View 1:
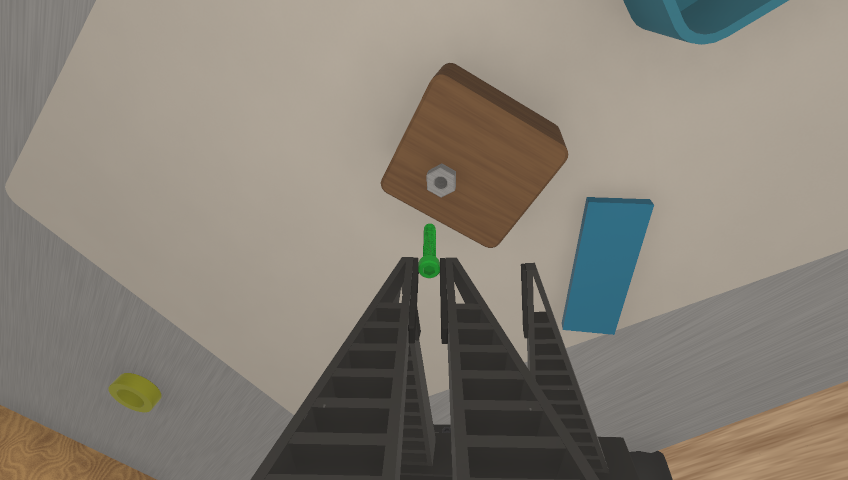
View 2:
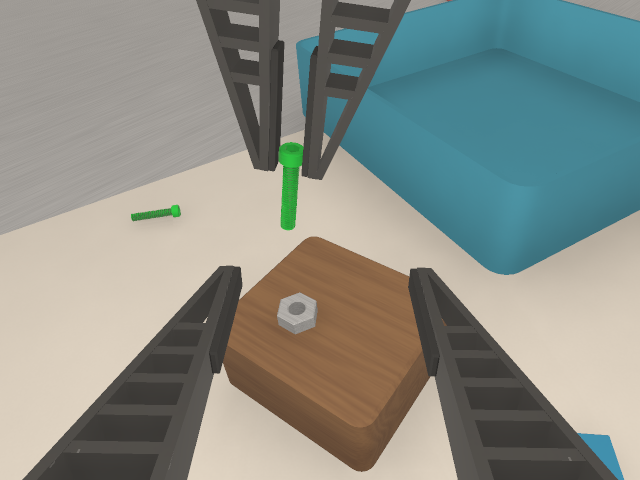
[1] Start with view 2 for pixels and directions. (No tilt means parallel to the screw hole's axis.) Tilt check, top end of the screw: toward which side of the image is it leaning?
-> Right

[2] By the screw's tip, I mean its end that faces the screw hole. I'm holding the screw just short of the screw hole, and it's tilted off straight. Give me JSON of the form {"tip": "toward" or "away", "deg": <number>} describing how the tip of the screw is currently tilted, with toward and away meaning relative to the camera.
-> {"tip": "away", "deg": 2}

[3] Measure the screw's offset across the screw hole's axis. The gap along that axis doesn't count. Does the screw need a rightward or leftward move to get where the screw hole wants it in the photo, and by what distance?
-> Leftward, 1 mm

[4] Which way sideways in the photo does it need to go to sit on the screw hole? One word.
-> left

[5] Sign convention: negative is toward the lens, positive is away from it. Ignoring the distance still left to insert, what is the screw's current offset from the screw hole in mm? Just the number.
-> -1

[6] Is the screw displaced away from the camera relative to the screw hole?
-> No
